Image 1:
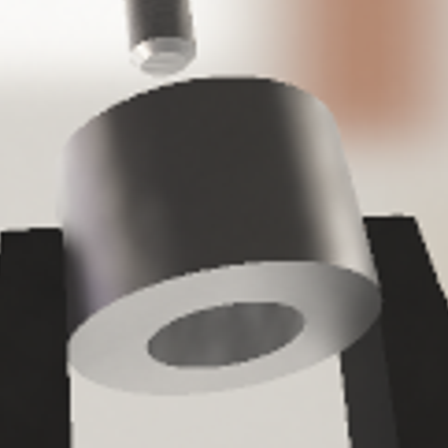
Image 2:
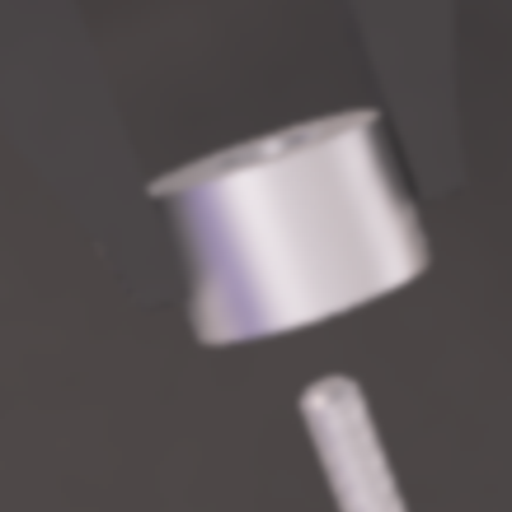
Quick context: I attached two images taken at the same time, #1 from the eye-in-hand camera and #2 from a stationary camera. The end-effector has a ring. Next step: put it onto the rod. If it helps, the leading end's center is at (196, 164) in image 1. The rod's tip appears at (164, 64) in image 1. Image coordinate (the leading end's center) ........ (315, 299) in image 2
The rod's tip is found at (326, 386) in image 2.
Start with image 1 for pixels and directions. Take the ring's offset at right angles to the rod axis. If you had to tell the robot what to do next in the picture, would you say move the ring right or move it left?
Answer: I'd say move it left.
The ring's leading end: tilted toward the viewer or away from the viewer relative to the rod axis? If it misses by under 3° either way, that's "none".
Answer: away
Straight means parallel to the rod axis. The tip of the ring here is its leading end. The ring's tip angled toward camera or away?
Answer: away
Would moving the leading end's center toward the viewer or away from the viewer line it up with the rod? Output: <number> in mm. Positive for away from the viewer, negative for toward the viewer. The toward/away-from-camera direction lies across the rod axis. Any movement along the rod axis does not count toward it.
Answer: -2
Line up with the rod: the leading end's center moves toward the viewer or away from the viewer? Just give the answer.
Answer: toward
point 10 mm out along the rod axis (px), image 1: (173, 147)
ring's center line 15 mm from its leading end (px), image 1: (219, 292)
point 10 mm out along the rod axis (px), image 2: (299, 316)
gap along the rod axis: 12 mm
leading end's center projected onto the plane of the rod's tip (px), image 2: (346, 380)
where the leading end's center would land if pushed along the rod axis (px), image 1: (185, 68)
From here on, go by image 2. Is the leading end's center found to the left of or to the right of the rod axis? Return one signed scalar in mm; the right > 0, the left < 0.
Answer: 3
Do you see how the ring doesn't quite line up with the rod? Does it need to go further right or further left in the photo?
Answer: It needs to go further left.
